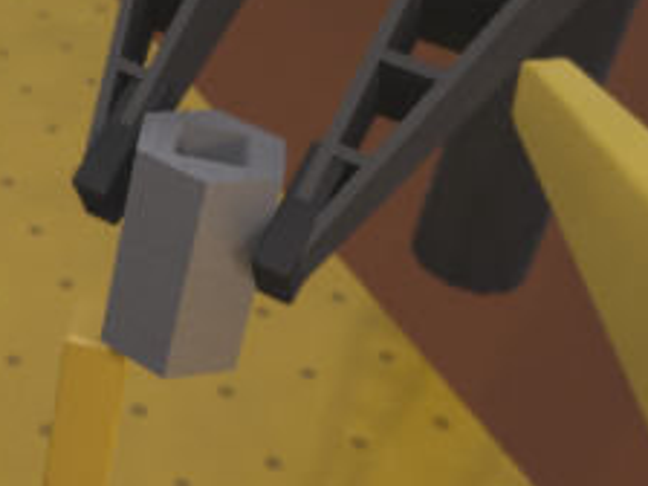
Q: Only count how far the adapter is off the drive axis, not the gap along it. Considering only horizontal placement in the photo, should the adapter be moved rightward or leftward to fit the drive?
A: It should be moved leftward.
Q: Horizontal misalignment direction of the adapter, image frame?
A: right
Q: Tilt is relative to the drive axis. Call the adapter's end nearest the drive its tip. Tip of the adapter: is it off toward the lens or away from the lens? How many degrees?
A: Toward the lens, 6.7°
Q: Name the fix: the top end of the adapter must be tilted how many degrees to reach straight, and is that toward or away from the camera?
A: 6.7 degrees toward the camera
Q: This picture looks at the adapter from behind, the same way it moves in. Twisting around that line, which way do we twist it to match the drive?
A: Clockwise.
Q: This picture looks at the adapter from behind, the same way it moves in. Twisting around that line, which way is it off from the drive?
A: Counterclockwise.
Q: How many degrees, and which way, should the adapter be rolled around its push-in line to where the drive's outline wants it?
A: 3.6° clockwise.
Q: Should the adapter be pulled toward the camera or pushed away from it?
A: pushed
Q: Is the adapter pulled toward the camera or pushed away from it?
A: pulled
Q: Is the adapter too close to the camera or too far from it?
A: Too close
